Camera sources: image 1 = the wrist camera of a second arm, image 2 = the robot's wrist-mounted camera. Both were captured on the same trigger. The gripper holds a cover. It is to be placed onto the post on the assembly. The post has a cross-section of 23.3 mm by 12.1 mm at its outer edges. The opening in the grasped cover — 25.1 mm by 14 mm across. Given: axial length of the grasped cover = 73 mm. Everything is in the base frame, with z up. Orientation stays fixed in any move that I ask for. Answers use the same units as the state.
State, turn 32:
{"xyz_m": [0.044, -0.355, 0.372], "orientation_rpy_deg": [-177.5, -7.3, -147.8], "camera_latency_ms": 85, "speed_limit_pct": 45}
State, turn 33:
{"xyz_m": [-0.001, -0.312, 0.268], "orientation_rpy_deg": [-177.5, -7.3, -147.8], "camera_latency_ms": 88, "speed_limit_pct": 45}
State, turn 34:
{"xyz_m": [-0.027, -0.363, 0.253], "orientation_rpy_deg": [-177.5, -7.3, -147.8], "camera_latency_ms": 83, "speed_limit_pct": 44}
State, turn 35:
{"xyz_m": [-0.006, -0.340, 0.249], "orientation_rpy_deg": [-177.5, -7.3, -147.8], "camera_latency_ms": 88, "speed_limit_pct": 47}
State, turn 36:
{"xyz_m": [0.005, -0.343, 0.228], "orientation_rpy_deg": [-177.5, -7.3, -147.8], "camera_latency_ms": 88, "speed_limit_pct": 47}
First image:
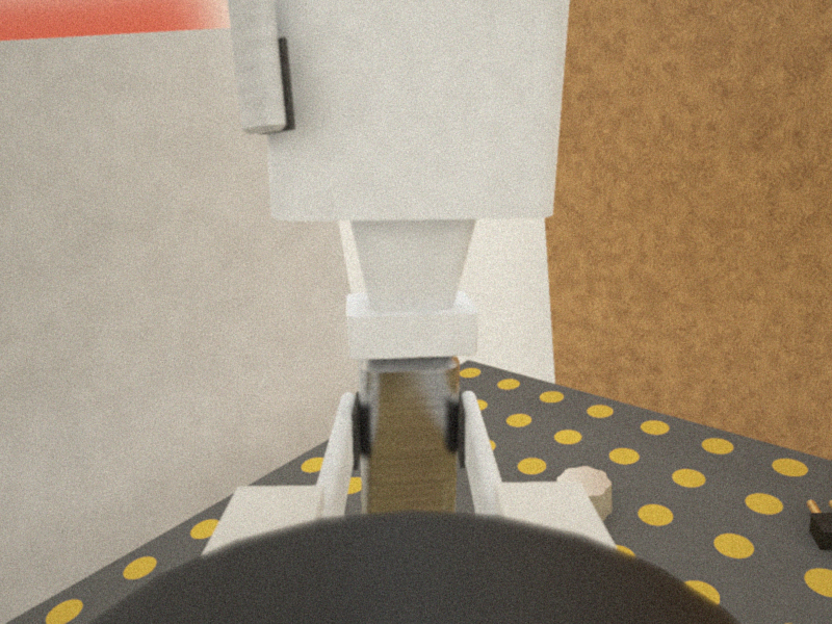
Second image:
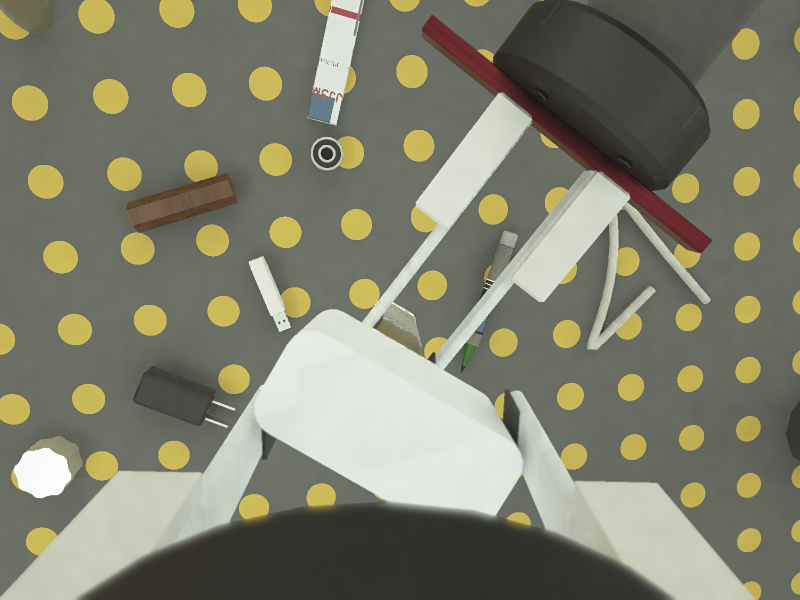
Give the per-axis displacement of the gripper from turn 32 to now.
[-0.039, 0.012, -0.144]
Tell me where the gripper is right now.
[0.005, -0.343, 0.228]
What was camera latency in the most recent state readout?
88 ms
